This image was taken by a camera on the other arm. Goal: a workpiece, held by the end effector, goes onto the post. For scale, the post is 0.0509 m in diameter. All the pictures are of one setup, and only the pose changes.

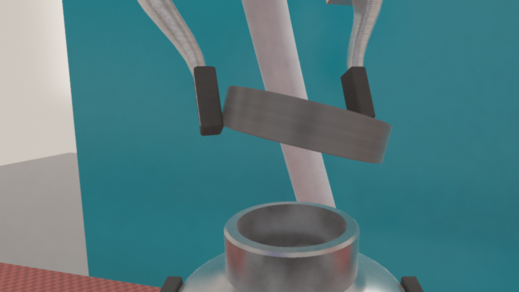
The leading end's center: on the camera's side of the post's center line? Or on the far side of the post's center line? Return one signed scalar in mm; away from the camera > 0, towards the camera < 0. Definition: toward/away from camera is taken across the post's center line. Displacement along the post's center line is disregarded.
-6

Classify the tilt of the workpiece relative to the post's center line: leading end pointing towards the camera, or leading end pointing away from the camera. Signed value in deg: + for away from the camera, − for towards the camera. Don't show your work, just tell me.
-5

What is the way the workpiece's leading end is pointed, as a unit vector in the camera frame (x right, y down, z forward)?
[-0.23, 0.96, 0.14]

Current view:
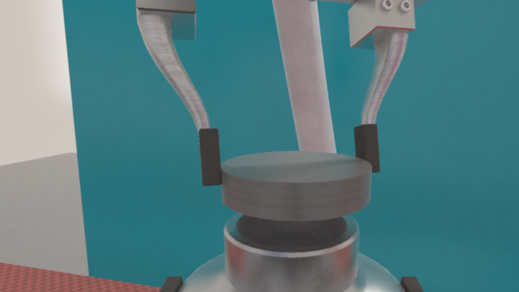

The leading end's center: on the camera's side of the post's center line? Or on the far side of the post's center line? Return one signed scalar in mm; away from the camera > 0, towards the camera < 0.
2

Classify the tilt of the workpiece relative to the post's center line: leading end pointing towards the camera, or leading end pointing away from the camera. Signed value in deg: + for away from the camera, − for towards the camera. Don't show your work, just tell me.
0

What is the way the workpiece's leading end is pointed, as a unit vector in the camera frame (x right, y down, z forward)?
[0.00, 0.97, 0.22]

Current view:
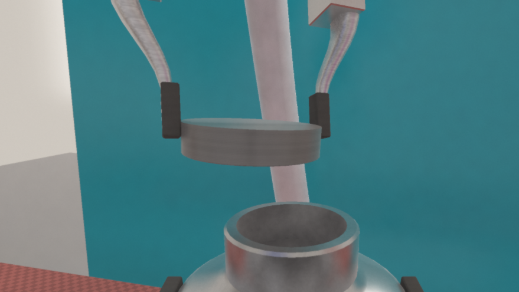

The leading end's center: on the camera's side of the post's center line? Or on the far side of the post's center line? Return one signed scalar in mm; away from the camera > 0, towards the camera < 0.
16

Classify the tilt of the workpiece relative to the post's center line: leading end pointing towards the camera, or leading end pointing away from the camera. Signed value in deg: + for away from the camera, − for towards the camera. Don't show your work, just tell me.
0

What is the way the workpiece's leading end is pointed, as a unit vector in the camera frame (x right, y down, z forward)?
[-0.05, 0.98, 0.21]

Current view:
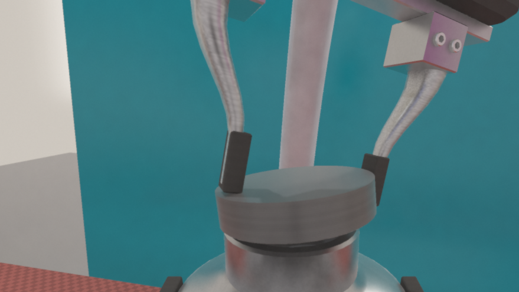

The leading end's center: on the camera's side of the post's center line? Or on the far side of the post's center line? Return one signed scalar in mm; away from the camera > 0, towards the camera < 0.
-6

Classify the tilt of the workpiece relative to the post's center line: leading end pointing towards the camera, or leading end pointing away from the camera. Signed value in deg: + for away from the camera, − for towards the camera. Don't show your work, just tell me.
-3

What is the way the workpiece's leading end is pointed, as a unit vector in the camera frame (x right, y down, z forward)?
[0.10, 0.98, 0.17]

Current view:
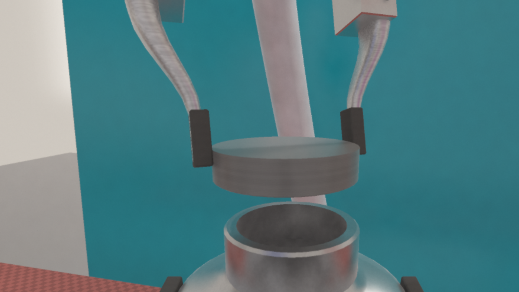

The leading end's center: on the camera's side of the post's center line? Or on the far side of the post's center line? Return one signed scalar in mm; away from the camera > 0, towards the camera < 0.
6

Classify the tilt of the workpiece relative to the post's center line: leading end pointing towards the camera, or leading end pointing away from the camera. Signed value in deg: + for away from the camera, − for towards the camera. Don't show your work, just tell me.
0

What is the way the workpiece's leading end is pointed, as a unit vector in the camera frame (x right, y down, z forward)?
[0.00, 0.97, 0.22]

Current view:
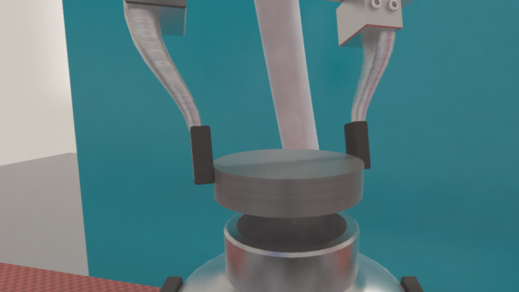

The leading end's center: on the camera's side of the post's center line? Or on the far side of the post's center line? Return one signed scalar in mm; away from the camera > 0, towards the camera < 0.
2

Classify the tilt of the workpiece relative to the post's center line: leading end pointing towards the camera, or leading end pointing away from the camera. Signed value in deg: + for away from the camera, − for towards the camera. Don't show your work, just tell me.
0

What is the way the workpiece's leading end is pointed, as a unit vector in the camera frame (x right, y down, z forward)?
[0.00, 0.97, 0.22]

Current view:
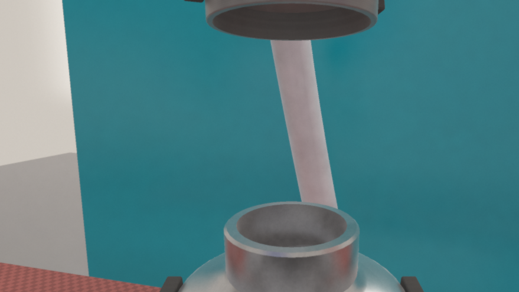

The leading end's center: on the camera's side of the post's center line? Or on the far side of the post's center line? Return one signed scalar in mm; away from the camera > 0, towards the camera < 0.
0

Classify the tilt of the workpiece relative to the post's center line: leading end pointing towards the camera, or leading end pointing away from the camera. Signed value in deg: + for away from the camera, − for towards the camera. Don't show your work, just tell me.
0

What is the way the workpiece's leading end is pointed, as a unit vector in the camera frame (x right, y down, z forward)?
[0.00, 0.97, 0.22]

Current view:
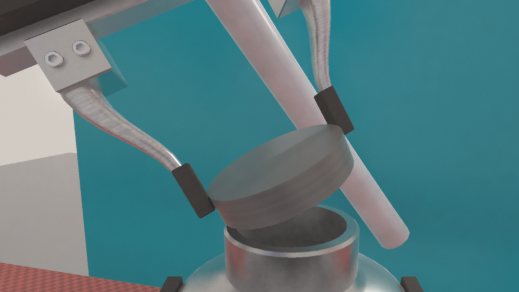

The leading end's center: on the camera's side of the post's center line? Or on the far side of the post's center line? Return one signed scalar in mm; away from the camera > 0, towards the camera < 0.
6

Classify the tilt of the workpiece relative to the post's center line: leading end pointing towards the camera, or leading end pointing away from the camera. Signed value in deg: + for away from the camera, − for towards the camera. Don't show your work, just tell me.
9

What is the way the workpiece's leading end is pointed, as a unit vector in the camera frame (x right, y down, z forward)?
[0.40, 0.85, 0.34]
